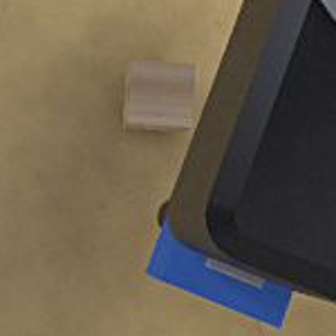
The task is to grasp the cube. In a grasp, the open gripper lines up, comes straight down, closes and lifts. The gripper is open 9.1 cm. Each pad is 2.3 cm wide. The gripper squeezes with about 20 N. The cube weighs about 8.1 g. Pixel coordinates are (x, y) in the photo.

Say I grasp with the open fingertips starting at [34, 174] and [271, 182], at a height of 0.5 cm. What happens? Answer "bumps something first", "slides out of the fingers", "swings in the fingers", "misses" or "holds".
misses
